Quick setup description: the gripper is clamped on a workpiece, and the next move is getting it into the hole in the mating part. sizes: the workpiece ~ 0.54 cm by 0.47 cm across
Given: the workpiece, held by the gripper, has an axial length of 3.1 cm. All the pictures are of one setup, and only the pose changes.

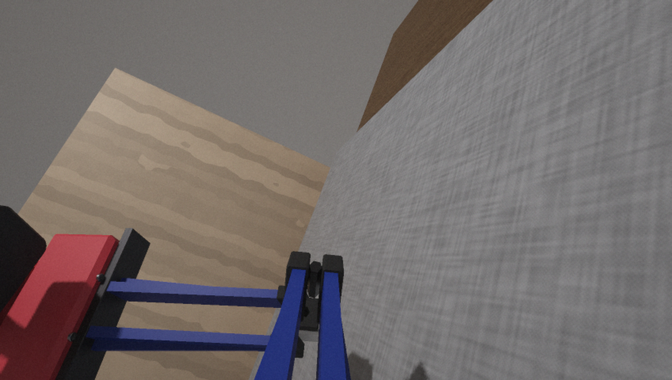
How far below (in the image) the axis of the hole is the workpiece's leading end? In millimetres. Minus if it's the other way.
-0.7

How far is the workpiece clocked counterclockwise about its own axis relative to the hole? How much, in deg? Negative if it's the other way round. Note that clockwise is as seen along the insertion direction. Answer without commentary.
-9

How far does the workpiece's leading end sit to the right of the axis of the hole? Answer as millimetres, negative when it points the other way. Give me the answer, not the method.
+3.8

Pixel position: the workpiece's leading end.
[313, 292]

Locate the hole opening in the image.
[304, 311]

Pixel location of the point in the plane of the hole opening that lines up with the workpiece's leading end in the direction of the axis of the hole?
[311, 310]

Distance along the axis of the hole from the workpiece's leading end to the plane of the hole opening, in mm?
Unclear when looking along the axis: about 16 to 36 mm. A look from the side would help.

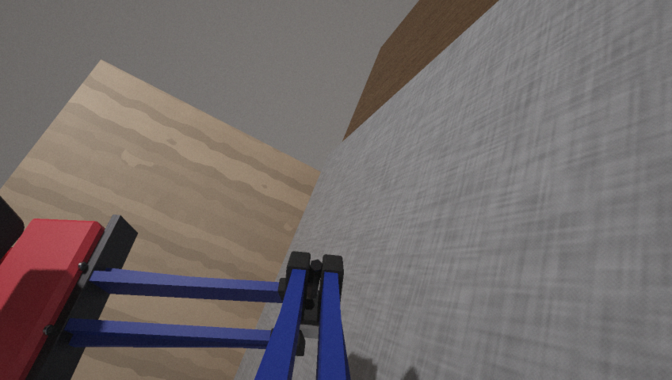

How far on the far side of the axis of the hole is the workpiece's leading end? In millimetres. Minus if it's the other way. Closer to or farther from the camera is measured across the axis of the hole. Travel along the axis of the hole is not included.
-0.1

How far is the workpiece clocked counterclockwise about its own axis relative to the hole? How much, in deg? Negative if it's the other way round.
+21

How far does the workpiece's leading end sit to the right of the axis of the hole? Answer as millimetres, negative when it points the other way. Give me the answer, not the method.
0.0

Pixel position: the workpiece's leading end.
[311, 294]

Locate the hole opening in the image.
[309, 304]

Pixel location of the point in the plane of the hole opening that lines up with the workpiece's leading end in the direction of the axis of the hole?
[309, 304]

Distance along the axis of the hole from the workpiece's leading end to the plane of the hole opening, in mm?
14.8 mm

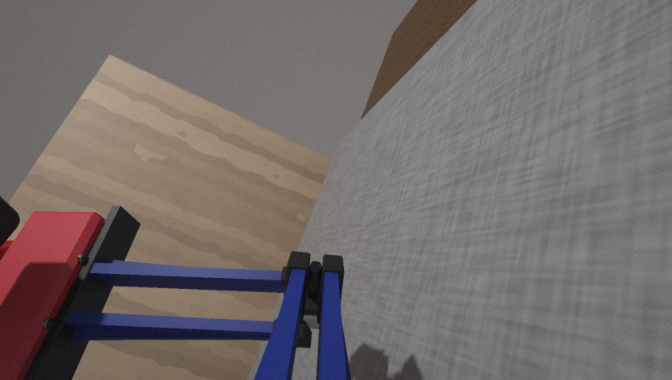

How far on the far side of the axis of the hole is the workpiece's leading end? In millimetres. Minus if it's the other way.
0.0

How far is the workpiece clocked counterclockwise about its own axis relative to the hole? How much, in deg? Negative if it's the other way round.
0

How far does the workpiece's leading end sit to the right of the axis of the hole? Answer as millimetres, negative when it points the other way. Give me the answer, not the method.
0.0

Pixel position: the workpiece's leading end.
[312, 292]

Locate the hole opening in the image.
[312, 293]

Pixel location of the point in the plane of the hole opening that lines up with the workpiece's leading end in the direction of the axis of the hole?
[312, 293]

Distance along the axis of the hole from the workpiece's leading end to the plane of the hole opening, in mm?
1.5 mm

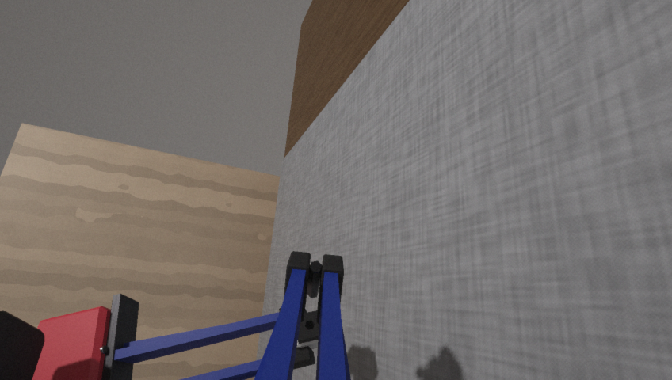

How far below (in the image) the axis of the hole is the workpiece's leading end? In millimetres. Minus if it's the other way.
0.0

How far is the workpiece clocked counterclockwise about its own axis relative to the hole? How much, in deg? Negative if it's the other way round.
0

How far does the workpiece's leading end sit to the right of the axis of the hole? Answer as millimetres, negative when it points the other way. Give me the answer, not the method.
-0.1

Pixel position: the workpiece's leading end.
[312, 292]

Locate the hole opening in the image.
[309, 324]

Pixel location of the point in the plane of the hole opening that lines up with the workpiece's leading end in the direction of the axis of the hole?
[309, 324]

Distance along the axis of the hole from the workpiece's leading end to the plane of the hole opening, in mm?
Unclear when looking along the axis: about 44 to 67 mm. A look from the side would help.

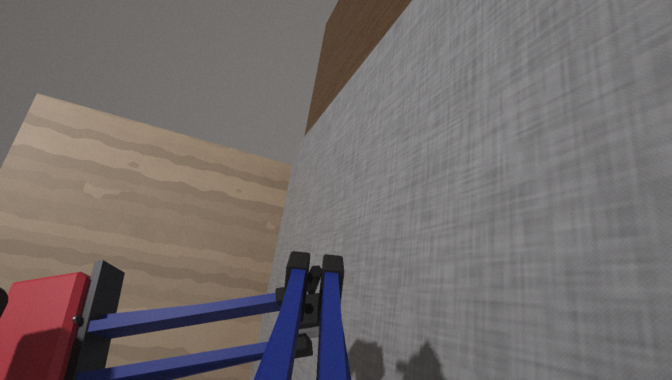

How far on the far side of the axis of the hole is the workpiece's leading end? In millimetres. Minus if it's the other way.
+2.0

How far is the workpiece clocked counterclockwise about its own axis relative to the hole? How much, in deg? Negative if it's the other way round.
-1

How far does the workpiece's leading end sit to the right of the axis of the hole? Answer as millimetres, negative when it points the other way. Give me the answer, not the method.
+0.4

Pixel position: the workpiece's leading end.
[311, 289]

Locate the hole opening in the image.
[308, 308]

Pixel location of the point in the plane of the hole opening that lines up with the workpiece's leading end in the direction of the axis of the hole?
[309, 304]

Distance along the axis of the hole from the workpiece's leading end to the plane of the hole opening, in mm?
24.9 mm

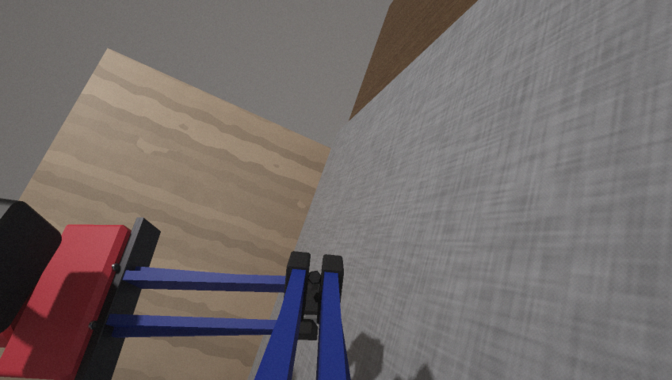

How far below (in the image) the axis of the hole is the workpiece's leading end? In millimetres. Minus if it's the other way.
+1.5

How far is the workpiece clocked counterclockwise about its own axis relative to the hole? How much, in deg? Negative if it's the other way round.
+13

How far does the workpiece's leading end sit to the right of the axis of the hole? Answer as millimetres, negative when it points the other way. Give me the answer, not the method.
-3.6

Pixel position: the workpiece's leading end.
[313, 284]

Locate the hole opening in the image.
[318, 297]

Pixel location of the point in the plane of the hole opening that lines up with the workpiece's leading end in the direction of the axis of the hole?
[311, 300]

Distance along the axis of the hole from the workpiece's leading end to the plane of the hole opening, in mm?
Unclear when looking along the axis: about 17 to 37 mm. A look from the side would help.
